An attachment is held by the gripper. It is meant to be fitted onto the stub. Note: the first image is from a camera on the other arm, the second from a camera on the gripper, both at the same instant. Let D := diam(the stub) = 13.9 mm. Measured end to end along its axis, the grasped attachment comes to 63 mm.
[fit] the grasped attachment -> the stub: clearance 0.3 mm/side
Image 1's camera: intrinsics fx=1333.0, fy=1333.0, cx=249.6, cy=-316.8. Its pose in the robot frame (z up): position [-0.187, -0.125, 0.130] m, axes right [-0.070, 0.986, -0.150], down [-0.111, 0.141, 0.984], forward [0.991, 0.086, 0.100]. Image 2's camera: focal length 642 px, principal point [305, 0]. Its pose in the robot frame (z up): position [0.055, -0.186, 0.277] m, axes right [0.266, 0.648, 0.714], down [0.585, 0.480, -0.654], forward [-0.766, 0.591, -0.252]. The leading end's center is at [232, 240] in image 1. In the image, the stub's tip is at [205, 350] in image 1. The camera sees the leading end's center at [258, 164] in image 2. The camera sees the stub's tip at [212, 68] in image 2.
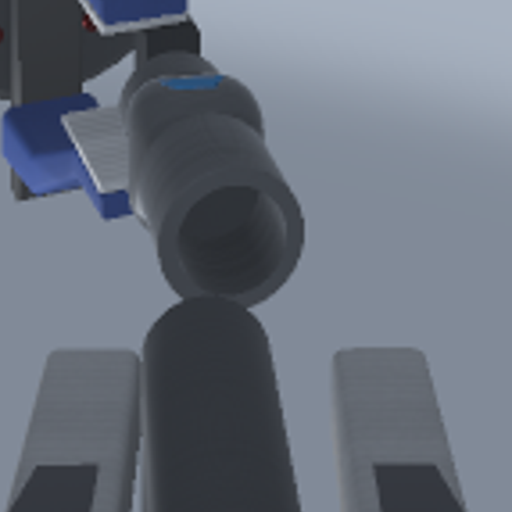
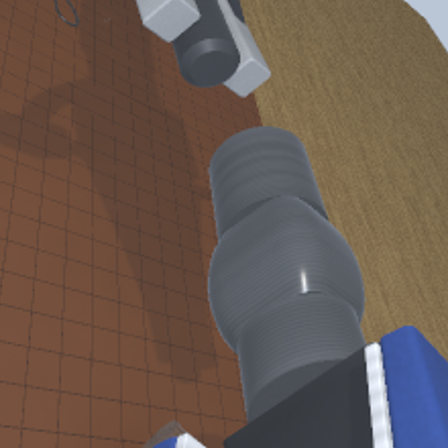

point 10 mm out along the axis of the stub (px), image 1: [200, 305]
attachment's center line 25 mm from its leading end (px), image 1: [197, 160]
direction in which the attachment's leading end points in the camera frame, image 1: [0.22, 0.06, -0.97]
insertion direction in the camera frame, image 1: [0.08, 0.02, -1.00]
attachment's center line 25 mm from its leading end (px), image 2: [283, 270]
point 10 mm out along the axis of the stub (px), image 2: [222, 97]
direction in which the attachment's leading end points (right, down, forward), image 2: [-0.22, -0.47, 0.86]
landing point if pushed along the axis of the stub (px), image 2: [226, 79]
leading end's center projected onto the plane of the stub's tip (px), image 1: [249, 350]

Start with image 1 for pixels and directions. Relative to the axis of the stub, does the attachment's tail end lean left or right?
left

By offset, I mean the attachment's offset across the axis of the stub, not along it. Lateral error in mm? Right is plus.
4.8 mm

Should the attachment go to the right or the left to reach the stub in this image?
The left

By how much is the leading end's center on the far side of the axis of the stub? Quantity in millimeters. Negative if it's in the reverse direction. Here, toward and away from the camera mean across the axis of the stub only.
+0.8

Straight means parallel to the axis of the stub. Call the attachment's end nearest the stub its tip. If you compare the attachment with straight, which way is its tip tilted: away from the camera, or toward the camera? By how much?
Away from the camera, 3 degrees

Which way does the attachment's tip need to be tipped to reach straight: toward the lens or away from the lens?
Toward the lens, by 3°.
